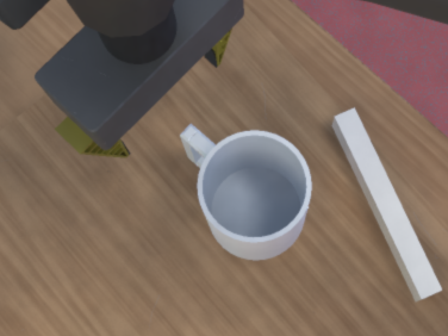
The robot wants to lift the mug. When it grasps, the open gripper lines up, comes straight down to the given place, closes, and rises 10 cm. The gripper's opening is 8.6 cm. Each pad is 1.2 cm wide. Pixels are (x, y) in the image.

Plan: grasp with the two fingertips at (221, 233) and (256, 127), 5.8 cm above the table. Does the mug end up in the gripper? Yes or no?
No
